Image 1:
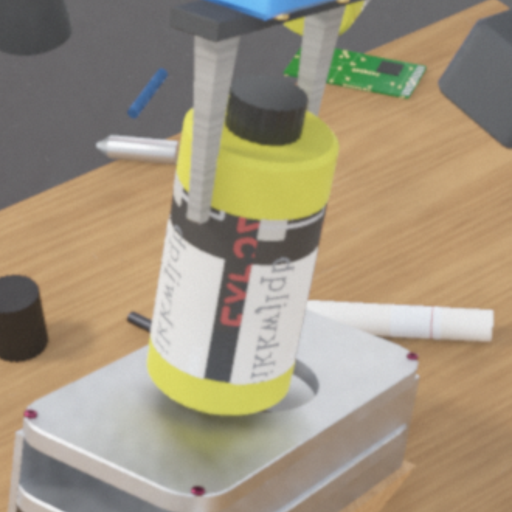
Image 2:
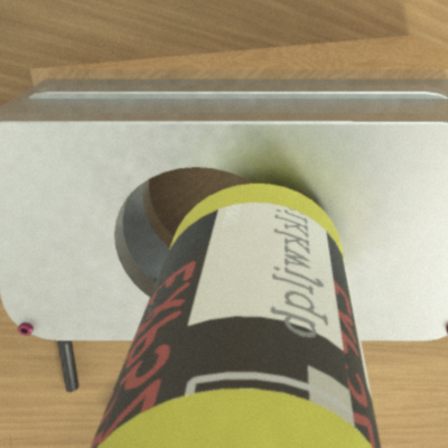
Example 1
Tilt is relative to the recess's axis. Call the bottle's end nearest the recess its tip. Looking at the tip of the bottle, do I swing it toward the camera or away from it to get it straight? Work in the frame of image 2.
Toward
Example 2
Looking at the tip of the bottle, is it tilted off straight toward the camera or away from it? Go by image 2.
Away
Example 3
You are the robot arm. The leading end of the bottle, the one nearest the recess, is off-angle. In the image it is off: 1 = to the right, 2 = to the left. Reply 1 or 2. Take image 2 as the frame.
2
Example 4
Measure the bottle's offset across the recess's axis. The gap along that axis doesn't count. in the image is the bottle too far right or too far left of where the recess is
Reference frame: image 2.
too far right
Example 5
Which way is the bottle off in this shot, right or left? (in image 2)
It's off to the right.
